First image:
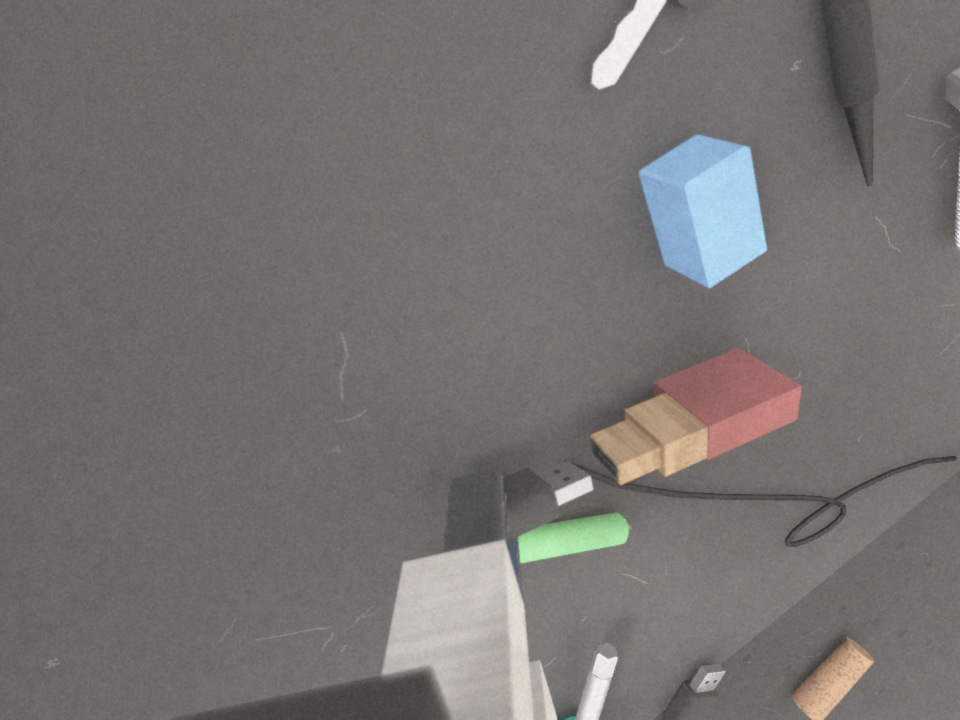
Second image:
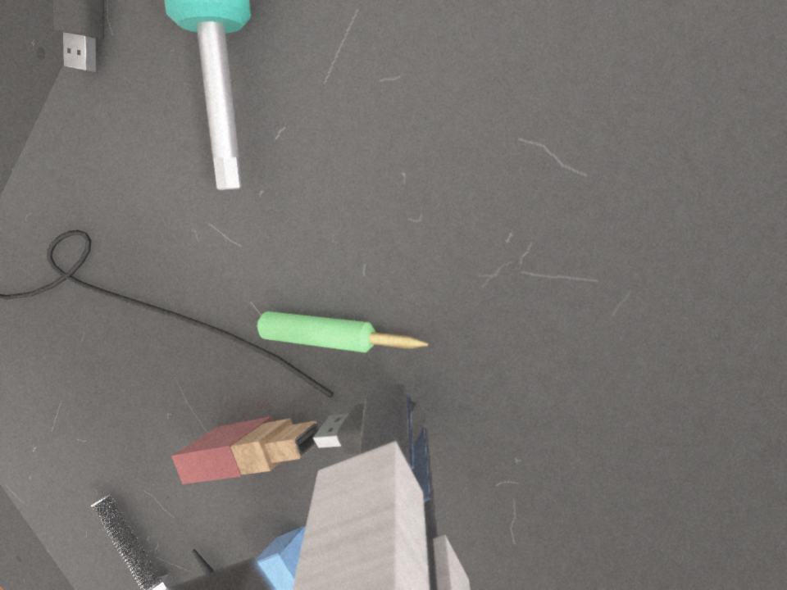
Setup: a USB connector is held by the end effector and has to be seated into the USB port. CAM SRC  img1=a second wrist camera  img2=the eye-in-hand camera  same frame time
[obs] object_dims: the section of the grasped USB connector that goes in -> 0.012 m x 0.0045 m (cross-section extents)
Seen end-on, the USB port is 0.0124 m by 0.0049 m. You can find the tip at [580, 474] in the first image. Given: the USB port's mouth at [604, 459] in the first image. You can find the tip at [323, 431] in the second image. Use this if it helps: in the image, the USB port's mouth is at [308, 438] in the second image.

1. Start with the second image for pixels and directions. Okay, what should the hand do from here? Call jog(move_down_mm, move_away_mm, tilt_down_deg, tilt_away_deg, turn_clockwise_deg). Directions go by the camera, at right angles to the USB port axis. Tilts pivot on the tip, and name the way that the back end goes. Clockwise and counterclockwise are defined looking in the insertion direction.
jog(1.7, 0.5, -4, 2, 14)
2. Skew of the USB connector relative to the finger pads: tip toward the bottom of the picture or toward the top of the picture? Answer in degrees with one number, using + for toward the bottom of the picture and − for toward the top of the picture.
-2
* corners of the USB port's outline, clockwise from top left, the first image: [592, 440], [616, 466], [617, 479], [593, 453]
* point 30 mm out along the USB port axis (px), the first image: [506, 502]
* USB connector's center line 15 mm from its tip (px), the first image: [533, 495]
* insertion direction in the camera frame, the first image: [0.91, -0.34, 0.23]
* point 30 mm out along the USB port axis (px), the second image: [380, 427]
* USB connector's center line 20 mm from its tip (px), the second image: [371, 427]
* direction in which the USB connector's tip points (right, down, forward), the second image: [-0.85, 0.19, 0.50]
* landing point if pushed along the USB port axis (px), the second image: [307, 434]
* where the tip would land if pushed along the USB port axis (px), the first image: [604, 464]
